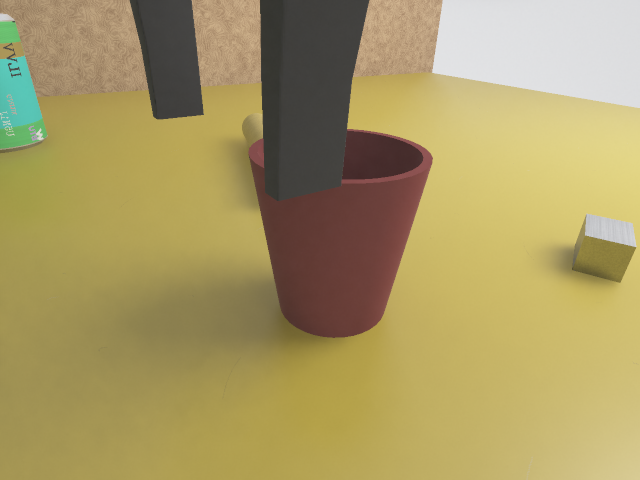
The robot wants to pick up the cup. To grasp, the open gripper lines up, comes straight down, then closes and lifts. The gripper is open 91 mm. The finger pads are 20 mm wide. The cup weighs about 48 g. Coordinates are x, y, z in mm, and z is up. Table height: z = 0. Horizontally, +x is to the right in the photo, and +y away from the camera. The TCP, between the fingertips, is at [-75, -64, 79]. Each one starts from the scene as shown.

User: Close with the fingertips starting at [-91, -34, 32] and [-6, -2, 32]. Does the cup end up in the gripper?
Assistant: No

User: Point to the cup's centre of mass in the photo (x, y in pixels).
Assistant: [335, 238]

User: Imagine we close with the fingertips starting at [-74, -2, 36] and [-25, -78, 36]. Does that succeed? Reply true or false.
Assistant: false

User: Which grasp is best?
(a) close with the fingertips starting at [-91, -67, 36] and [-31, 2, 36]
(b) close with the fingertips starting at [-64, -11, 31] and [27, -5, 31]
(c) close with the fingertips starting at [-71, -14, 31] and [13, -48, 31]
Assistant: (c)

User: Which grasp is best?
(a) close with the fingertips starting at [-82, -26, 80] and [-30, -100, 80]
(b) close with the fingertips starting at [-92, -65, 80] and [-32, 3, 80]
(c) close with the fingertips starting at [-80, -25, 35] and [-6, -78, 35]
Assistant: (c)

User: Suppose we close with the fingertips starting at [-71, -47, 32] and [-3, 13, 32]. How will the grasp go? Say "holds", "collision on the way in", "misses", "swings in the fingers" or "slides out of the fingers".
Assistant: collision on the way in
